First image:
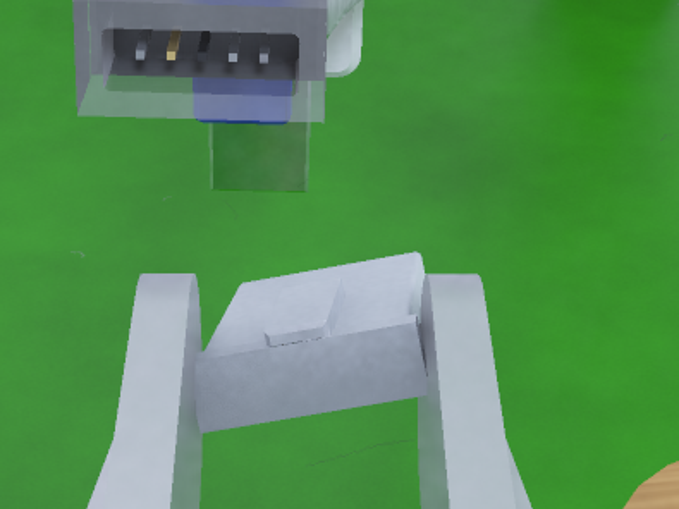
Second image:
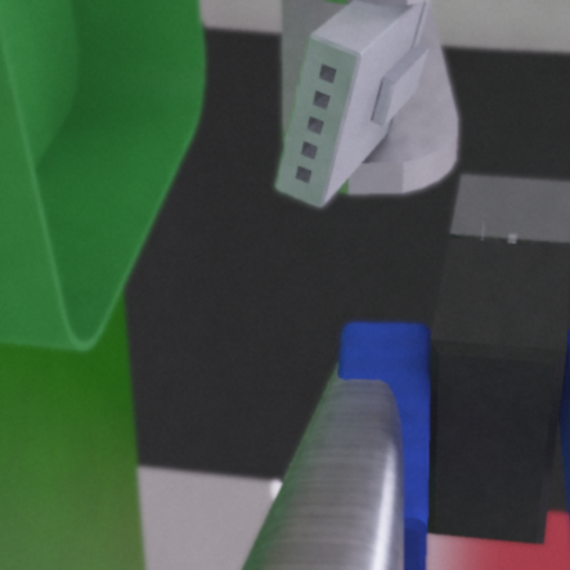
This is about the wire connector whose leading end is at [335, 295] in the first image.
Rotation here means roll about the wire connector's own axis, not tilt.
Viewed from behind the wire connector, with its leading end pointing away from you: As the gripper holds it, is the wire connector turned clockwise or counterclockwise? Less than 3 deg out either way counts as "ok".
counterclockwise
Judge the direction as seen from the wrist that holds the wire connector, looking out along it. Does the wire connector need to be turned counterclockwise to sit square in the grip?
no
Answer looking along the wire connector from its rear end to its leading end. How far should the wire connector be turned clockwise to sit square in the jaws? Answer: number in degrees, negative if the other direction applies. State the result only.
12
